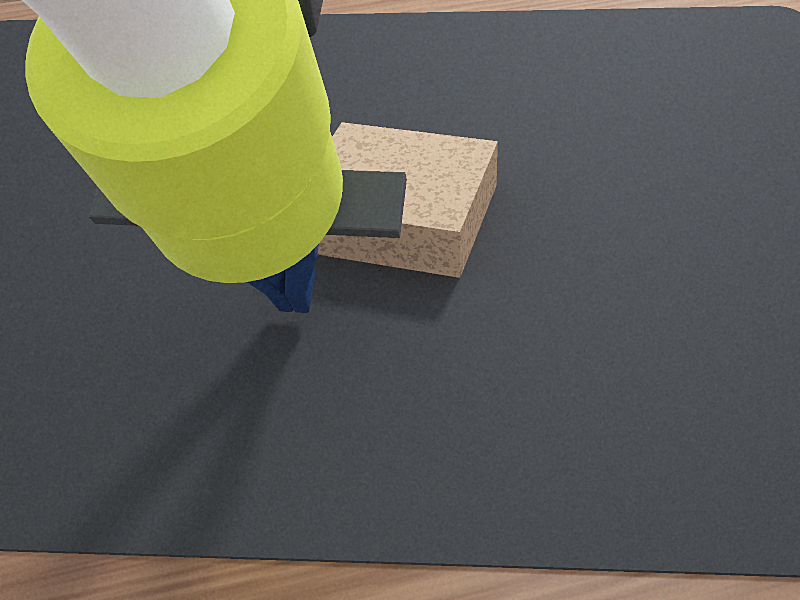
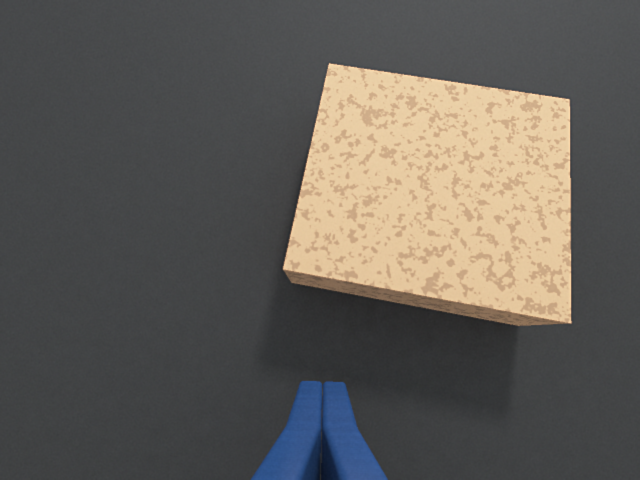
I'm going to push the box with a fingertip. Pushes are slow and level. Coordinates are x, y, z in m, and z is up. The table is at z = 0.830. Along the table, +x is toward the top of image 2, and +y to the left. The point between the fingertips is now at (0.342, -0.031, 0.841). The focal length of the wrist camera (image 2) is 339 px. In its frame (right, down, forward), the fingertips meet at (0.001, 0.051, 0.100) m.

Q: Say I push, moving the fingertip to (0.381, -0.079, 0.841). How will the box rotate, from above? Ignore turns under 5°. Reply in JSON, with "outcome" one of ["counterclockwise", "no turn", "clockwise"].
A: {"outcome": "counterclockwise"}
